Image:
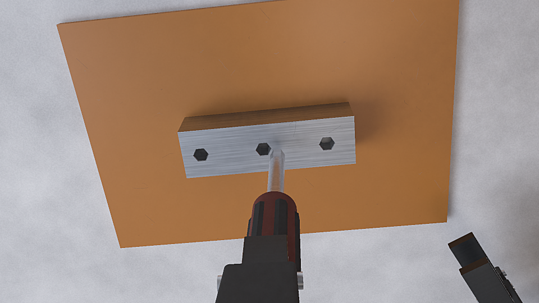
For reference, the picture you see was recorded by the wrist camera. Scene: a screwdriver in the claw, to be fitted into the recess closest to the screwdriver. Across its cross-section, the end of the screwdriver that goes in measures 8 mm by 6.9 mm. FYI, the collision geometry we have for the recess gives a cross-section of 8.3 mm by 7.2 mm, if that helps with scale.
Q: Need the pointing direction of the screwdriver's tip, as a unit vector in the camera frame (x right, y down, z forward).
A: [0.04, -0.44, 0.90]
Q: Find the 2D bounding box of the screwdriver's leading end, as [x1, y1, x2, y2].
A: [271, 149, 283, 159]
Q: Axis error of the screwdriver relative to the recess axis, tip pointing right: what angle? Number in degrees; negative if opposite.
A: 1
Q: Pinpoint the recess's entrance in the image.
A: (263, 149)
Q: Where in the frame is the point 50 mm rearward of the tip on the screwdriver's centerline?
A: (274, 205)
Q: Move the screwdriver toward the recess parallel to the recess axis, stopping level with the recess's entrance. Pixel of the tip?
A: (277, 148)
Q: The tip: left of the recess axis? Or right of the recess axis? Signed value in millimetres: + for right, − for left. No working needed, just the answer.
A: 8
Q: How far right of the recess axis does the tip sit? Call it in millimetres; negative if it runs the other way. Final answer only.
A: 8
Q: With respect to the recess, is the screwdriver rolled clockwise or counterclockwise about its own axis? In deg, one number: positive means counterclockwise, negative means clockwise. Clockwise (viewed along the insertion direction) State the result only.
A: -3
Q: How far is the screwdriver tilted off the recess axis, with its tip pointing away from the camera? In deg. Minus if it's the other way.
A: -1
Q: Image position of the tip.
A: (277, 154)
